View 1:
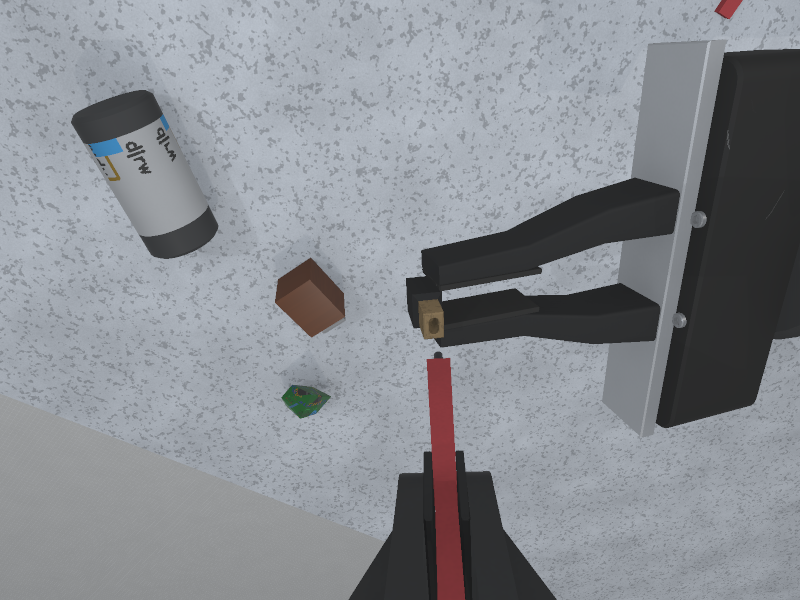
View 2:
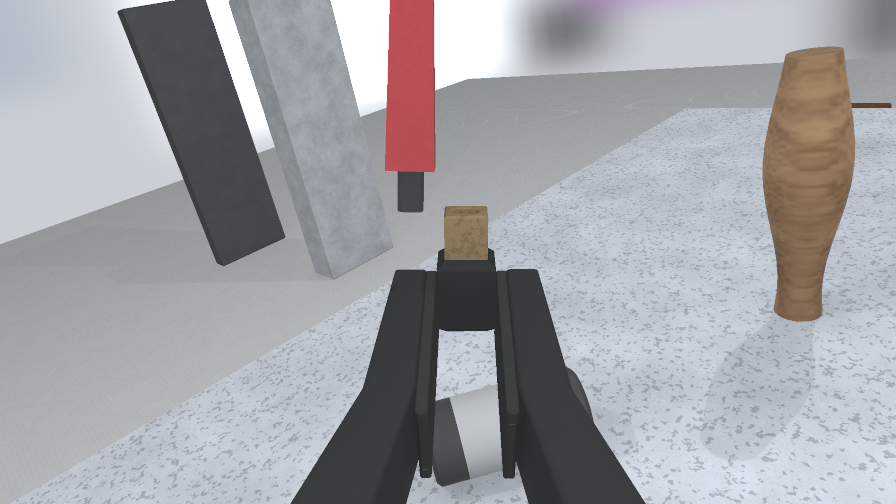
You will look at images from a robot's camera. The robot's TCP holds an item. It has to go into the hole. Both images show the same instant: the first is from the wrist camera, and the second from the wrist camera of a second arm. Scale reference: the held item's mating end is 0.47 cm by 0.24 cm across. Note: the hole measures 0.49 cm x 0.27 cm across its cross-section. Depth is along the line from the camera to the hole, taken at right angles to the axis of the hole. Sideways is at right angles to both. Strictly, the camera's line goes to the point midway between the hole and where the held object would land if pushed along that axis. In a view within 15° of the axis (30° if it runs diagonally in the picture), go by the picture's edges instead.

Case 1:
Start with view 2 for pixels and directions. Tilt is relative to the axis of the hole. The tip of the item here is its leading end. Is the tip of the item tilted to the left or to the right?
The tip is tilted to the left.
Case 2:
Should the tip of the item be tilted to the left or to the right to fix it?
The tip should be tilted to the right.
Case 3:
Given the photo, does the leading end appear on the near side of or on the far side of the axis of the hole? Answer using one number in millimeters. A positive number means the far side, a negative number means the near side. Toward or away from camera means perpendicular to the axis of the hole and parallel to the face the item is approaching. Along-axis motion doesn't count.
-0.3
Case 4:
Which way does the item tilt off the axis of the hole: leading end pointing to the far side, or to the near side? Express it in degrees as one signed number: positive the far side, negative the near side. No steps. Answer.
-9
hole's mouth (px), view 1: (434, 326)
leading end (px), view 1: (438, 358)
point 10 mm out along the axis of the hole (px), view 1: (441, 344)
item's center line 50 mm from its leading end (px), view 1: (445, 488)
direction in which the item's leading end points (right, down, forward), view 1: [0.04, -0.39, 0.92]
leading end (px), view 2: (410, 211)
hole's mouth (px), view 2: (465, 210)
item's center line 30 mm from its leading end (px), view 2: (412, 32)
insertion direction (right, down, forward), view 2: [0.02, 0.90, 0.44]
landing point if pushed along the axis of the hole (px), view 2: (410, 212)
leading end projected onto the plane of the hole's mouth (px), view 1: (438, 357)
